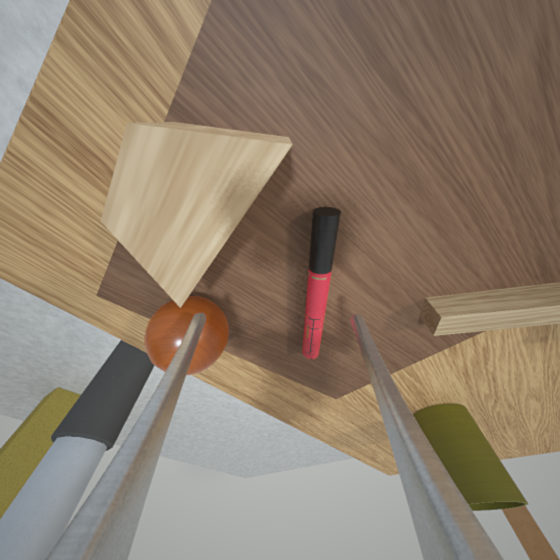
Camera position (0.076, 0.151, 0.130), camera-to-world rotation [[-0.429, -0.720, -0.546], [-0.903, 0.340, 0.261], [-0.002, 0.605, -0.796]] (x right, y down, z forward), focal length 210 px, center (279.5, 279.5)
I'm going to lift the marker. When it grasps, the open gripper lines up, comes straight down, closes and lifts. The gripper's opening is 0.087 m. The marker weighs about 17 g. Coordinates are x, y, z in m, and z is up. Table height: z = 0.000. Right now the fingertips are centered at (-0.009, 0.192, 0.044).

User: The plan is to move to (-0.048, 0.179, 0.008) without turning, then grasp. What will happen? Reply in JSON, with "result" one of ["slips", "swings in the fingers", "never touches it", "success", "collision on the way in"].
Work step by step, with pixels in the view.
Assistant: Open fingertips: (261, 309) and (367, 310)
Their height above the table: 0.008 m
Way in: clear.
The fingers overlap it by 0.008 m from their tips.
Width at the pads: 0.015 m
Once gripped, the pads press on it head-on.
Weight: about 17 g
Center of mass: (316, 299), 0.012 m horizontally from the middle of where it's gripped
The pads can hold that.
Answer: {"result": "success"}
